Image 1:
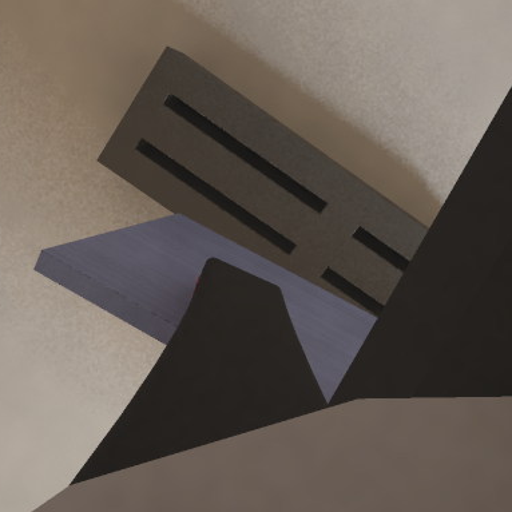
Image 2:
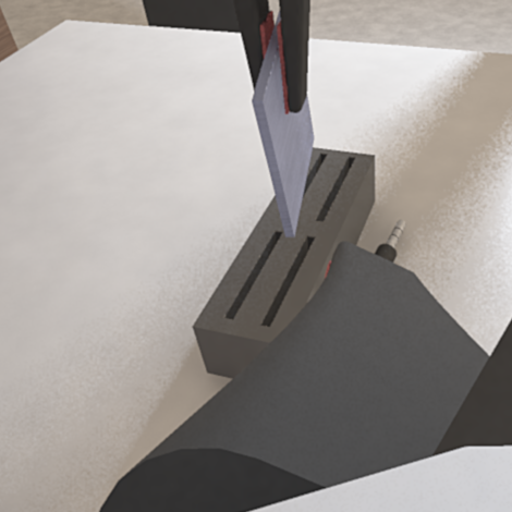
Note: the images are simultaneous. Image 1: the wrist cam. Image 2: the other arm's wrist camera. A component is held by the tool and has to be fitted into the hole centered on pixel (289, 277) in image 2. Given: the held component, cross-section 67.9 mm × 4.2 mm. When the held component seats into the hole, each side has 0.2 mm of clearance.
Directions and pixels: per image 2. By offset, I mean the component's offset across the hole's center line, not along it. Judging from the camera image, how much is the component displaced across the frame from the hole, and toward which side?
11 mm toward the right

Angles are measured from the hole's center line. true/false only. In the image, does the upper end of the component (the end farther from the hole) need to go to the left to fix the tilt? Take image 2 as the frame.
false

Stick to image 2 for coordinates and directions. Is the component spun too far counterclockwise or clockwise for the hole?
Counterclockwise

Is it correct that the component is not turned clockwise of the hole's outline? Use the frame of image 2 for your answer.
Yes

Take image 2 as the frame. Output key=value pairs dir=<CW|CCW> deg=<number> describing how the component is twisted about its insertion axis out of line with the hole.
dir=CCW deg=9.5

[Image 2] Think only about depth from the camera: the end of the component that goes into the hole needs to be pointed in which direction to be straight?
Toward the camera

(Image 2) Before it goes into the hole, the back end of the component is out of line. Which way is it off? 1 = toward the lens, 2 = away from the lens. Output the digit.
1

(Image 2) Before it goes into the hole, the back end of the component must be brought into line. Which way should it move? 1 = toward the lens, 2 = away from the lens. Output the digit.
2

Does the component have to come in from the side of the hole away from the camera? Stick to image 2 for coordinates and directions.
Yes
